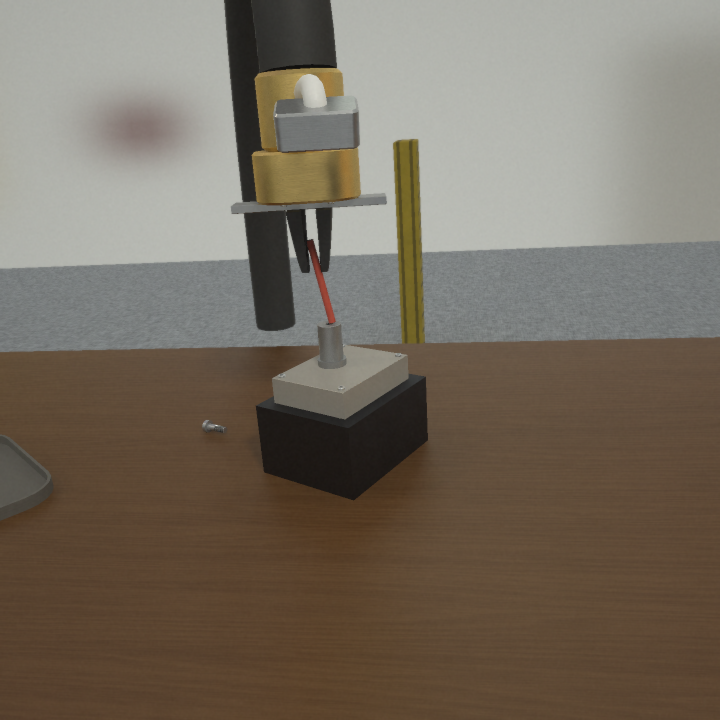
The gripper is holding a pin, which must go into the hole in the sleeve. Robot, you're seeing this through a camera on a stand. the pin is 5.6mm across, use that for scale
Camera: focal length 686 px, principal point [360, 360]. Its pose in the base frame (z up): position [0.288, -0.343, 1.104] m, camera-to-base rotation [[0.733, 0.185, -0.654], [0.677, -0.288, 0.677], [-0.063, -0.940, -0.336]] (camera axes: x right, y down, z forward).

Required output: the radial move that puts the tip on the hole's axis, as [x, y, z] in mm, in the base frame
[-2.1, -1.8, 0.0]

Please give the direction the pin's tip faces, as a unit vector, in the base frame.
[0.19, 0.08, -0.98]

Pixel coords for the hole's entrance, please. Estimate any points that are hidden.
[329, 323]

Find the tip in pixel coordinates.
[332, 322]

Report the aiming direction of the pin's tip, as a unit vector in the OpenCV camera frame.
[0.25, 0.93, 0.26]

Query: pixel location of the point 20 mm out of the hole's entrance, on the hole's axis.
[327, 299]

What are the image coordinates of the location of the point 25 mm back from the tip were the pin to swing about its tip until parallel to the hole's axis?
[330, 291]

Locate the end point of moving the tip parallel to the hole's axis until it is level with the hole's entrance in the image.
[332, 323]

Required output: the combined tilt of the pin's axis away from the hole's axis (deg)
12
